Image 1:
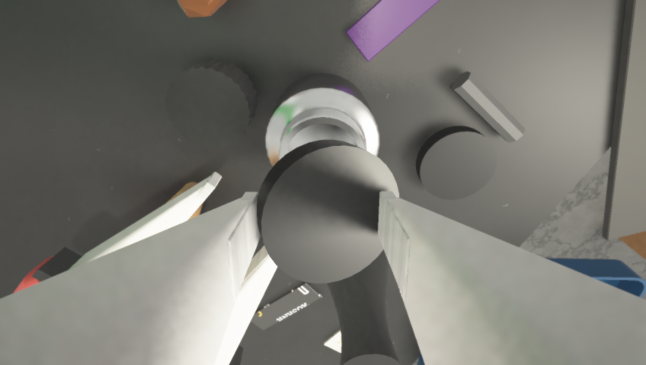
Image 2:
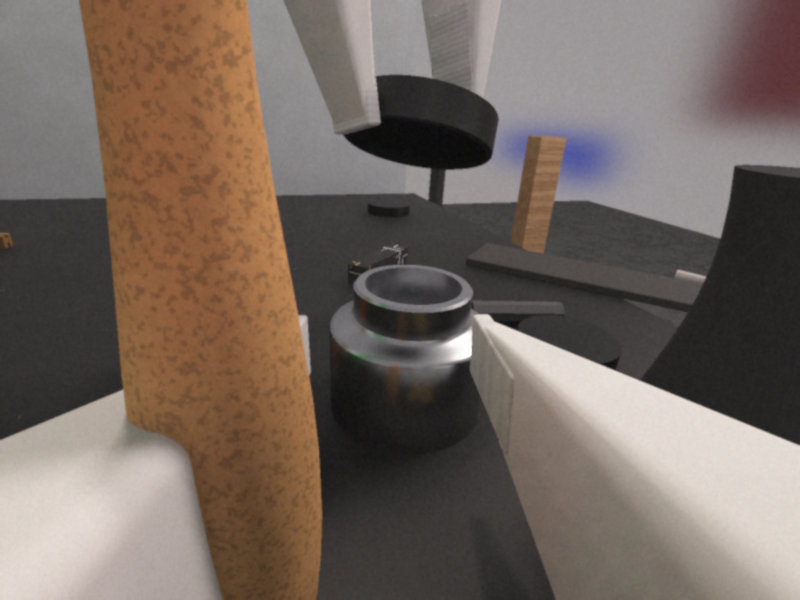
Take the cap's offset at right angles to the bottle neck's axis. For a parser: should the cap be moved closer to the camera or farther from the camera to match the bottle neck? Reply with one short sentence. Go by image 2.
It should be moved closer to the camera.
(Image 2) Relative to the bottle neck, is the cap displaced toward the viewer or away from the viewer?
Away from the viewer
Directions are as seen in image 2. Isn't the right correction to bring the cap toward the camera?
Yes
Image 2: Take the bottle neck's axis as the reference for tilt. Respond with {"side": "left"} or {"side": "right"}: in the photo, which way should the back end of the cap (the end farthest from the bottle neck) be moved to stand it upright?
{"side": "left"}
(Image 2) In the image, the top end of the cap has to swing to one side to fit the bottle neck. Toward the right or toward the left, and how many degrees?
Toward the left, 6°
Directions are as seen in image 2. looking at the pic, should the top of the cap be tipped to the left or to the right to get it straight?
left
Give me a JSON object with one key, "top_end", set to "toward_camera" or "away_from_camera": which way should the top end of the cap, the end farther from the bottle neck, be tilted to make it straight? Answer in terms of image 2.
{"top_end": "toward_camera"}
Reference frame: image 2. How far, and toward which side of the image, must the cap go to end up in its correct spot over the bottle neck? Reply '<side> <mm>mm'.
right 2mm
